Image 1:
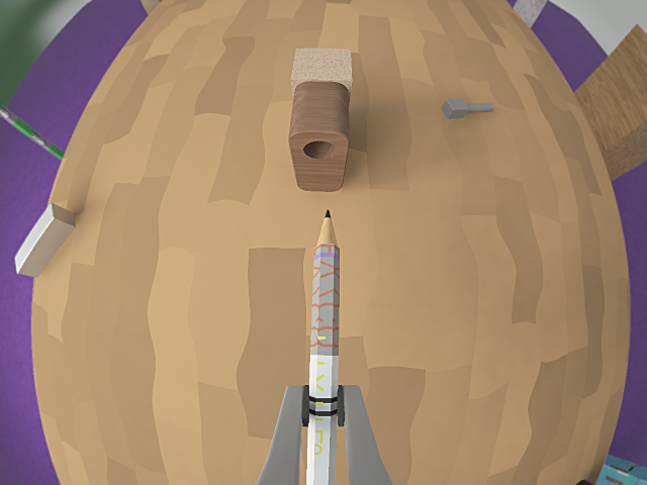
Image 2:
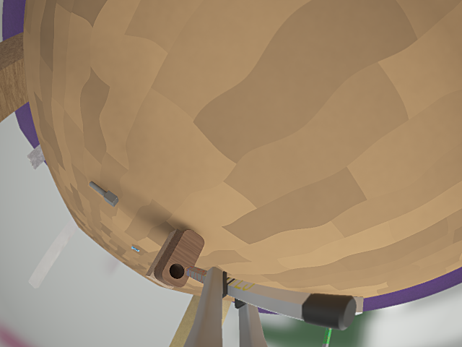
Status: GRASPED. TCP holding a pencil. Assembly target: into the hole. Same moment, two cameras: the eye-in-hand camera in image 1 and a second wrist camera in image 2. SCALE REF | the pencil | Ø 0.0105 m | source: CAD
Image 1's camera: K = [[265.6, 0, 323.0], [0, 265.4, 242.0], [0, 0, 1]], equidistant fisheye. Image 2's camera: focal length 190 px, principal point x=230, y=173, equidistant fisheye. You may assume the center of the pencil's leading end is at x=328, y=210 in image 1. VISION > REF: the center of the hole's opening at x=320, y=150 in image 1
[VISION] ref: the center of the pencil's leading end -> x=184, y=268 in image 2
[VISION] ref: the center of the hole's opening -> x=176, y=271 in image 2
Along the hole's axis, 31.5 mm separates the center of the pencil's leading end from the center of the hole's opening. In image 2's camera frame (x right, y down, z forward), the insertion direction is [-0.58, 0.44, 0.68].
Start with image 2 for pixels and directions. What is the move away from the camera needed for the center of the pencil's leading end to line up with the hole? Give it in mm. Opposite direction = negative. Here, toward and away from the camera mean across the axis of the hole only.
+4.0
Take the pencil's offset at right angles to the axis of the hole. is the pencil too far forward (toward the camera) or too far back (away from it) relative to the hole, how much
too far forward, 4.0 mm
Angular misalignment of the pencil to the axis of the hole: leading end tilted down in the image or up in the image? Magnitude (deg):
up, 9°
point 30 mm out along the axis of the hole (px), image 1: x=317, y=207
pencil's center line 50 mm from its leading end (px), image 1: x=325, y=325
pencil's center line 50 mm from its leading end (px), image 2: x=207, y=278
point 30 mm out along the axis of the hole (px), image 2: x=188, y=270
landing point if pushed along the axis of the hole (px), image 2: x=173, y=269
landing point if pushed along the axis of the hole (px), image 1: x=329, y=150
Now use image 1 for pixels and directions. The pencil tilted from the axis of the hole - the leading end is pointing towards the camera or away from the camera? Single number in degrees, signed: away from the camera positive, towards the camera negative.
+11
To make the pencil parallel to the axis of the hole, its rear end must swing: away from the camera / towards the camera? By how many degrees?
away, 11°
